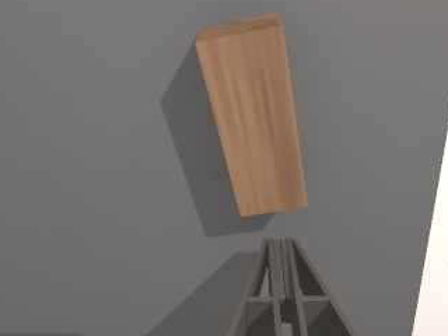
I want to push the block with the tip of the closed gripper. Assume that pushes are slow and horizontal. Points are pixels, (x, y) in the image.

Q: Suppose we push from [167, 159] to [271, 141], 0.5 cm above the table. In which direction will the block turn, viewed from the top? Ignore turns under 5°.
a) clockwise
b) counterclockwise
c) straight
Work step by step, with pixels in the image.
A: In the image, it goes mostly right.
The center of mass is at [257, 123].
The push's line passes below the center of mass.
Pushing right, below the center of mass, turns it counterclockwise.
Answer: b
